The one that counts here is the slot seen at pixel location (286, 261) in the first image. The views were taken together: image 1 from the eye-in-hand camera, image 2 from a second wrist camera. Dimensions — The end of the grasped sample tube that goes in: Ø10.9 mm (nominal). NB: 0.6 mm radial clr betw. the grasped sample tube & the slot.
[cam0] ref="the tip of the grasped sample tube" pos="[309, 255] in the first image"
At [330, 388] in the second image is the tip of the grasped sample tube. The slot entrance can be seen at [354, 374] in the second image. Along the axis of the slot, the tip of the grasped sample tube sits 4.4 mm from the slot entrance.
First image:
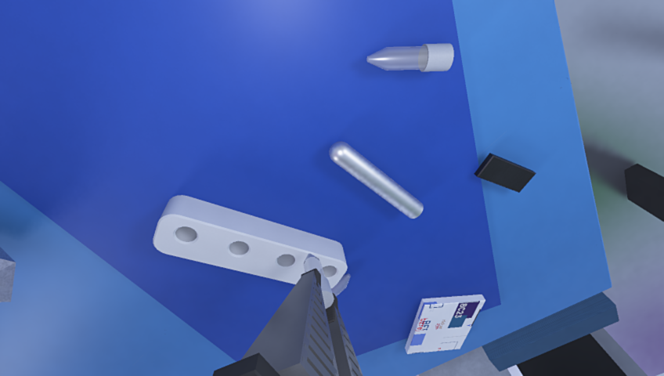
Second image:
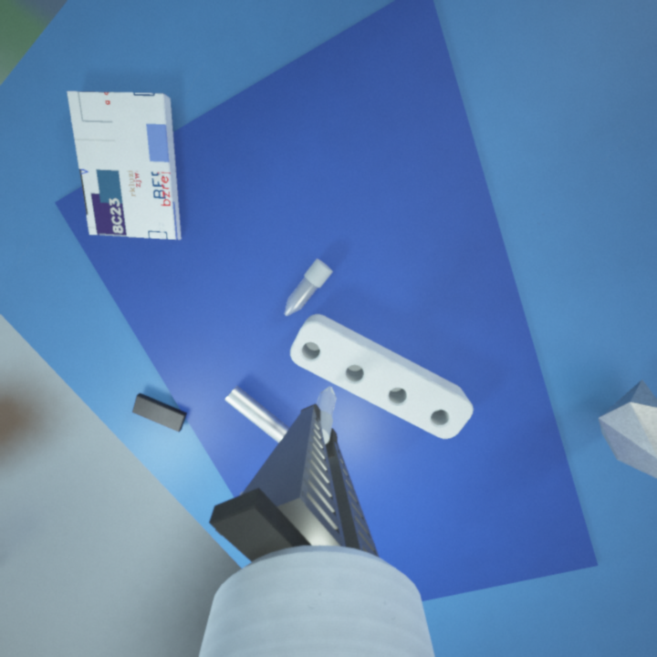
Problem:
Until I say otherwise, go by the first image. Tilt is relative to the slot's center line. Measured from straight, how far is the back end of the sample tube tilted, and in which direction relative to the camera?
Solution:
10.3°, toward the camera
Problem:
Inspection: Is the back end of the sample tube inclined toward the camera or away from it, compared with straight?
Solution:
The back end is inclined 10.3° toward the camera.
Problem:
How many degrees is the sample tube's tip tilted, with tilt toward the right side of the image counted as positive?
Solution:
-4.6°
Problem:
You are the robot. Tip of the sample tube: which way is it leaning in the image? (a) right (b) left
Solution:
b
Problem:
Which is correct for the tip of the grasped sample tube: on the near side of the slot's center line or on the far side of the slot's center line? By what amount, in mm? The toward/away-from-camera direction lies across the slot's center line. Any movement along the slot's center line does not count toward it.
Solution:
near side, 9 mm
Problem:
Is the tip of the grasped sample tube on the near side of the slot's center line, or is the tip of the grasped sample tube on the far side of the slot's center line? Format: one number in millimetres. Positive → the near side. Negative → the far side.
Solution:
+9
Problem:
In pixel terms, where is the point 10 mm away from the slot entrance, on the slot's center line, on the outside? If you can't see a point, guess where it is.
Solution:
[286, 273]
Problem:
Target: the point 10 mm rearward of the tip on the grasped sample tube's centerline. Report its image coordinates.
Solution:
[312, 264]
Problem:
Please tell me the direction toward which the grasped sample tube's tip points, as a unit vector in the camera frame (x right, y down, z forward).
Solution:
[-0.21, -0.40, 0.89]
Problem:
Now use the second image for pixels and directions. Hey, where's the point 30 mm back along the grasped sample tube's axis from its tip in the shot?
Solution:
[321, 420]
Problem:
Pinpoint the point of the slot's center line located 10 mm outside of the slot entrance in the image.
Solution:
[354, 380]
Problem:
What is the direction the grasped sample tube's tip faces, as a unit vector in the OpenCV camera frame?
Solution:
[0.17, -0.44, 0.88]
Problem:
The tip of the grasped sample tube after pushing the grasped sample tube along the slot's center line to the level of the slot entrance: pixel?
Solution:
[330, 385]
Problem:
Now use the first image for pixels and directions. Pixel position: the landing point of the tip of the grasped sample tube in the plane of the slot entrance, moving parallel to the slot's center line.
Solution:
[309, 250]
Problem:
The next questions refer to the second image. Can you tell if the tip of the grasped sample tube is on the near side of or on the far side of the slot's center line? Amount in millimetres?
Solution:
far side, 10 mm
